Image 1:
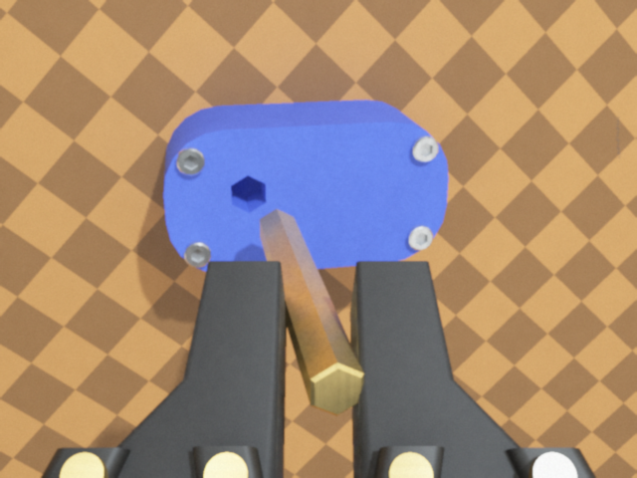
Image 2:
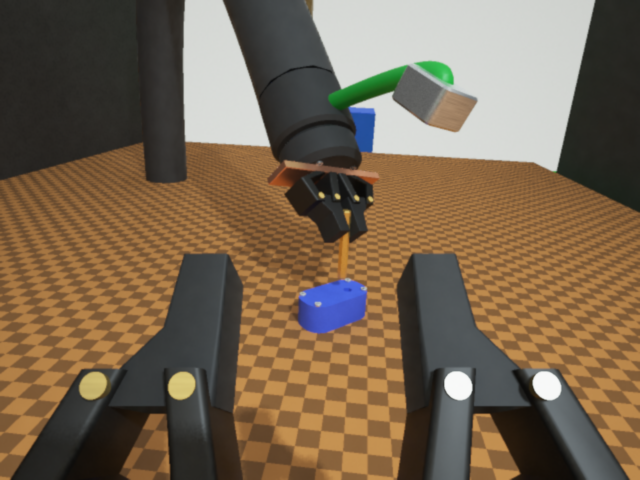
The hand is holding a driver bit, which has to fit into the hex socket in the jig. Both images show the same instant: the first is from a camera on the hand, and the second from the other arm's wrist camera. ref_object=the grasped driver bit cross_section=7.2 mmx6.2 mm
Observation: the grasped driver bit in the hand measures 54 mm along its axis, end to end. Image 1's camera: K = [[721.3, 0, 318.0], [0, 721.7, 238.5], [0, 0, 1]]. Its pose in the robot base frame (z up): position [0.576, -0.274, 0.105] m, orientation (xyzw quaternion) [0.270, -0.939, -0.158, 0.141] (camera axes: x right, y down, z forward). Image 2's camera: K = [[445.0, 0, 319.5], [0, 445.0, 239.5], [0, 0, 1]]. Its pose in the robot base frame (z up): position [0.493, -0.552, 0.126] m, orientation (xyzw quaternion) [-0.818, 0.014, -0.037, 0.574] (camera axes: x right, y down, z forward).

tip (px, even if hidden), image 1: [276, 226]
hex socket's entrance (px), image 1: [248, 194]
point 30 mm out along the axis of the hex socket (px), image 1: [266, 256]
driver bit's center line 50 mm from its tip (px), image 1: [331, 375]
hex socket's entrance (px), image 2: [347, 289]
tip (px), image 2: [341, 277]
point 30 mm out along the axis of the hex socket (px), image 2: [349, 253]
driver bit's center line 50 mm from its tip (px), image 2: [345, 215]
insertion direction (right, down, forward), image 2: [-0.04, 0.94, 0.34]
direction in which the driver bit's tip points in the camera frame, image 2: [-0.04, 0.94, 0.34]
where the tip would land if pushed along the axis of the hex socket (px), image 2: [340, 289]
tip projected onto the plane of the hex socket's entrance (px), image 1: [269, 207]
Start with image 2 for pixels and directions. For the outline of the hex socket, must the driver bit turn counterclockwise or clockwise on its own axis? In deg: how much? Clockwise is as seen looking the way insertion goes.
0°
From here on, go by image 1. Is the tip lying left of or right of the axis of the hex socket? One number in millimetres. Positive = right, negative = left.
3.1
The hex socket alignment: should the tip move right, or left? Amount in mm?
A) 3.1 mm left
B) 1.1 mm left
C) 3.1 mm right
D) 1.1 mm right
A
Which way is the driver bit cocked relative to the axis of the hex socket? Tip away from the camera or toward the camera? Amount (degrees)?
0°
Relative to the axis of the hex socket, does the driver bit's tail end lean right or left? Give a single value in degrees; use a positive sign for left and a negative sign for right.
0
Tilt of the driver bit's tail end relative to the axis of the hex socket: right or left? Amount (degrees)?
0°
